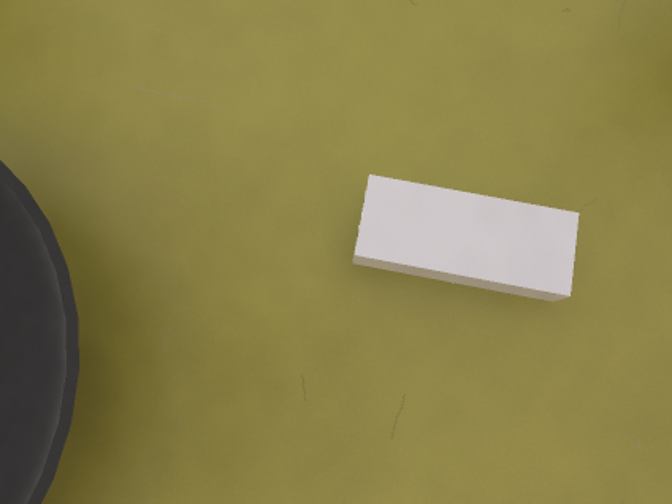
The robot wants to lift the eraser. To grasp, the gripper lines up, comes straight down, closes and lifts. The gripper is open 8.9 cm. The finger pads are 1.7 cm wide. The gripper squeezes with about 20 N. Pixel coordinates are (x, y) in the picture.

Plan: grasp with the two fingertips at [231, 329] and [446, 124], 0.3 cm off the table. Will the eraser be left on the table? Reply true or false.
true
